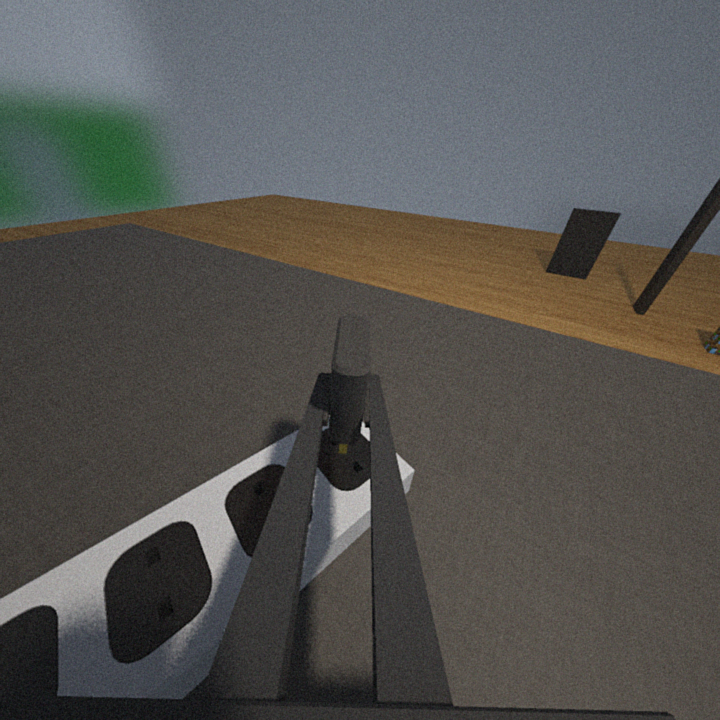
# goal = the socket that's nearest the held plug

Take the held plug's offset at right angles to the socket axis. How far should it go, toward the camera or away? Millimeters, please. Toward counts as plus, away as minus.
+1.3 mm
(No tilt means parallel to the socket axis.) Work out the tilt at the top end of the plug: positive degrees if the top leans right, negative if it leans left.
+3.2°
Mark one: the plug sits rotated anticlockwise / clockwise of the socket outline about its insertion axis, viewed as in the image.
clockwise
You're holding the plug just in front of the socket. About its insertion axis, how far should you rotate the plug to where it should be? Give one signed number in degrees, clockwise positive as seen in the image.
-41.0°
